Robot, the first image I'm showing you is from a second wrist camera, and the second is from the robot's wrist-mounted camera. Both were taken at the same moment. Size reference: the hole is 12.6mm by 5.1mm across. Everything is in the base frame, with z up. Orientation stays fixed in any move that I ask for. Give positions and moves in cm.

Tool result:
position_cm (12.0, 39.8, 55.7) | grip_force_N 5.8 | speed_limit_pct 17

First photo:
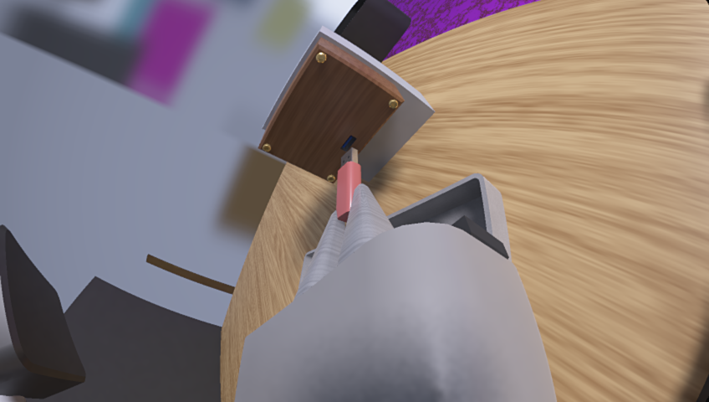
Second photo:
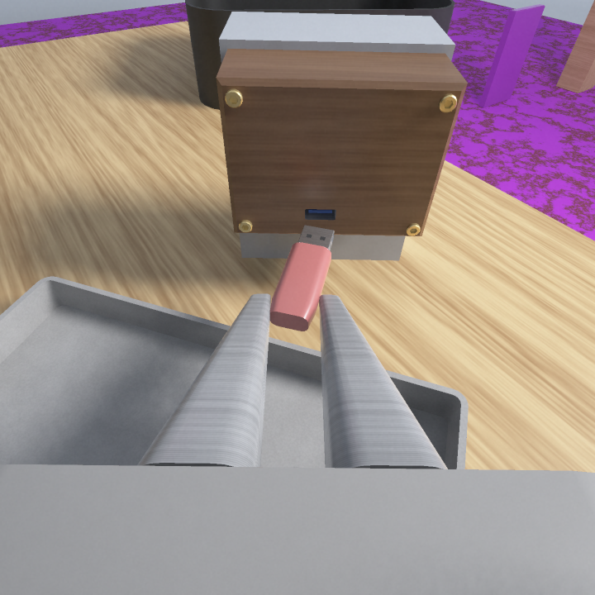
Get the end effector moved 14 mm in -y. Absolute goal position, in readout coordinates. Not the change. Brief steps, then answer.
Now at (12.0, 39.8, 55.7)
Move by (0.0, -1.4, 0.0)
x: 12.0 + 0.0 = 12.0
y: 39.8 - 1.4 = 38.4
z: 55.7 + 0.0 = 55.7
Final answer: (12.0, 38.4, 55.7)

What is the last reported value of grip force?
5.8 N
